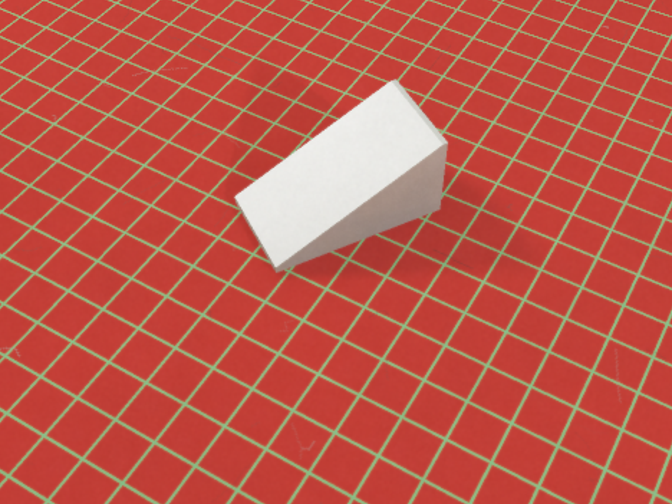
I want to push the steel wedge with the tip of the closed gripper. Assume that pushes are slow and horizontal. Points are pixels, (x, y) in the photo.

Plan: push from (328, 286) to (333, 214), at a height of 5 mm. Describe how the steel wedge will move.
It slides, and turns clockwise by about 30° (seen from above).
